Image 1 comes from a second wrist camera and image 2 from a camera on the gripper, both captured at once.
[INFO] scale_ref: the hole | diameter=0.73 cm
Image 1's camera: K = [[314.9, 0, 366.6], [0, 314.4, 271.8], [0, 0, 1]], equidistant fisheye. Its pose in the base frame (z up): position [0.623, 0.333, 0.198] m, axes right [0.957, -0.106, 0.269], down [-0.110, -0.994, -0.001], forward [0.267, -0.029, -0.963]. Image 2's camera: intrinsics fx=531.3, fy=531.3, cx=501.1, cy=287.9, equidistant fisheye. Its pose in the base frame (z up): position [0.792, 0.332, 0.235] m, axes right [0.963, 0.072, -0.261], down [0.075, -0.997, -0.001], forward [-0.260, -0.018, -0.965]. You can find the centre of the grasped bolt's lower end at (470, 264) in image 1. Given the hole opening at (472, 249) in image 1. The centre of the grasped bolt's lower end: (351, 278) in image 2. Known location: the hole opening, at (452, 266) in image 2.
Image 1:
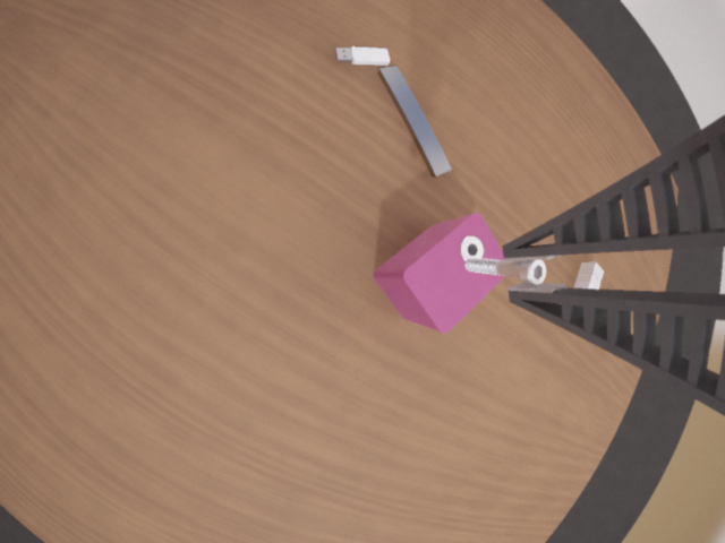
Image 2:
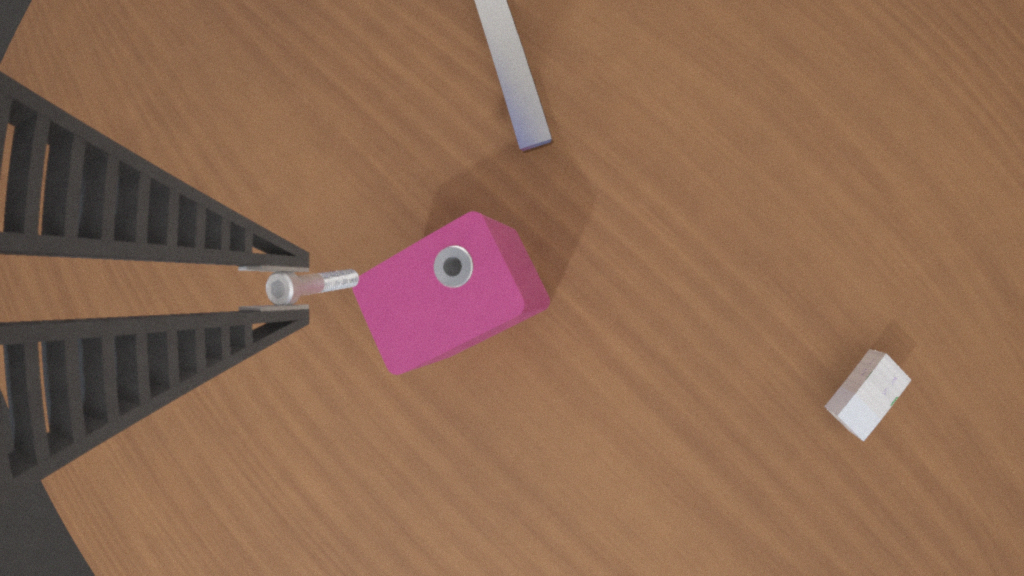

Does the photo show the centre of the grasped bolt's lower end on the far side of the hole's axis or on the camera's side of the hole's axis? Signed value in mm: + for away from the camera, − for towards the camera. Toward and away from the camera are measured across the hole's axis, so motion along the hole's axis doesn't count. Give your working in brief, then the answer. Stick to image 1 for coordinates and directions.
Image 1: tip at (470, 264), hole at (472, 249)
Image 2: tip at (351, 278), hole at (452, 266)
Let g be the gap along the axis, d the offset away from image 1's camera, and s the offset downward in image 1
s ≈ 6.8 mm
In image 1 it looks -1.7 mm out along the axis: 0.57 g + 0.82 d - 0.03 s = -1.7
In image 2 it looks 32.6 mm out along the axis: 0.35 g - 0.94 d - 0.02 s = 32.6
Solving: g = 30.9 mm, d = -23.3 mm
Answer: -23.3

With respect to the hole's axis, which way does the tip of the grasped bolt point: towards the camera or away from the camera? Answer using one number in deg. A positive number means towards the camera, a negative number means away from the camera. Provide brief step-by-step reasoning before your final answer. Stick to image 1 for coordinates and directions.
Tip at (470, 264)
30 mm back along its center line: (518, 269)
If it were straight, that would be at (517, 262)
The difference has a component of 1.6 px away from the camera
At about 2.01 px/mm, that's 1.6 / 2.01 = 0.8 mm
Its rear end leans asin(0.8 / 30) = 2° that way, so its tip points towards the camera
Answer: 2
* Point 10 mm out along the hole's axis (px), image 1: (483, 248)
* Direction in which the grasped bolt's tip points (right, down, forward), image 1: [-0.30, -0.09, 0.95]
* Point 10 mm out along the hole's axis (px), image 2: (442, 265)
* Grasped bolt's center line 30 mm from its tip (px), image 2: (298, 286)
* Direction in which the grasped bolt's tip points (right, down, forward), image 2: [0.24, -0.09, 0.97]
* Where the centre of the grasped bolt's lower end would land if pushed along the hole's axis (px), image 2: (393, 279)
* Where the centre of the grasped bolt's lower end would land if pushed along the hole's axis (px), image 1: (436, 265)
